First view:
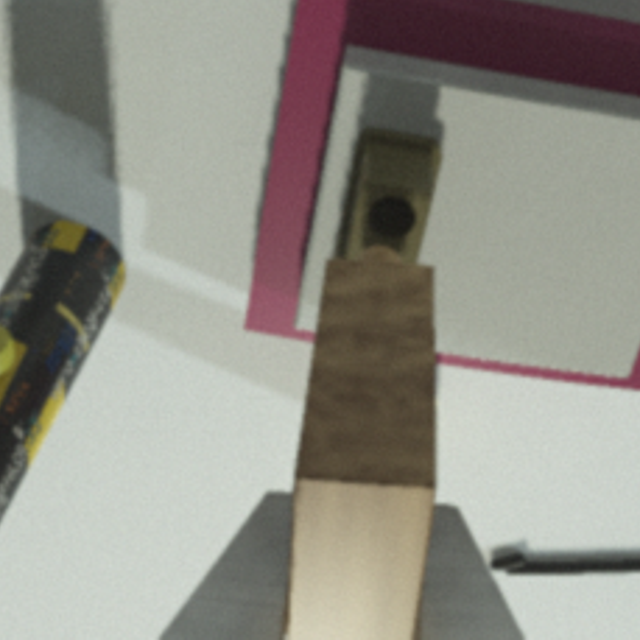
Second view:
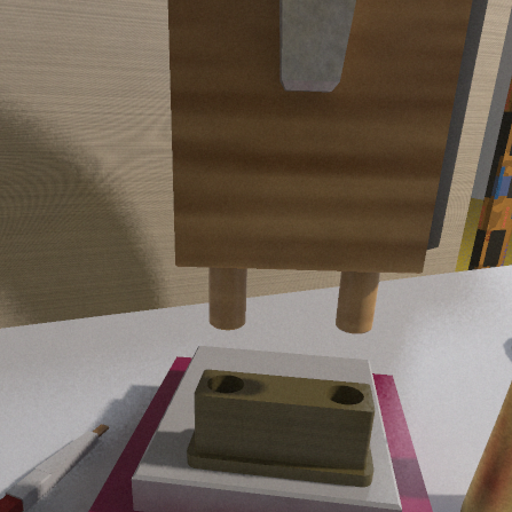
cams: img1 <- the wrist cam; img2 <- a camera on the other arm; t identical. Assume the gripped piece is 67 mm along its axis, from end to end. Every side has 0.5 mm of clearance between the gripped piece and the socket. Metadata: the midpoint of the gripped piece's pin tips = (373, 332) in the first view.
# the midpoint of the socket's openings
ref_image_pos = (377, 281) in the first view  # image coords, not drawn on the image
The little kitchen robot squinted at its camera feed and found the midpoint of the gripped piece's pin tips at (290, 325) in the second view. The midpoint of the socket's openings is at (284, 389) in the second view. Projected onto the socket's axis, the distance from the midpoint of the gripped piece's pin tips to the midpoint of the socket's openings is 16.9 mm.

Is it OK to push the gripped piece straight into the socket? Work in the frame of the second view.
Not yet. Turn the gripped piece 7 degrees clockwise, as seen from its tail end. Then guide it straight in.

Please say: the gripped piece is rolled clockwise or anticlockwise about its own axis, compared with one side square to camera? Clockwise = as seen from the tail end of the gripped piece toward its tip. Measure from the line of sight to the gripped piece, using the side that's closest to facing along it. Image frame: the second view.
anticlockwise

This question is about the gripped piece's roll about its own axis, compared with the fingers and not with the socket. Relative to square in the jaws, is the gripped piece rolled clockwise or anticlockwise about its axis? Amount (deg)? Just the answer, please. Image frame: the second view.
0 degrees
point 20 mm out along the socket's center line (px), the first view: (373, 341)
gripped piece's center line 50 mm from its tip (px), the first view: (359, 528)
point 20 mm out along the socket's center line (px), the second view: (290, 313)
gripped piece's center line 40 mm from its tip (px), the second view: (303, 140)
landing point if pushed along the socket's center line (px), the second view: (285, 389)
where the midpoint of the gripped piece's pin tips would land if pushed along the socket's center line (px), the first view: (377, 282)
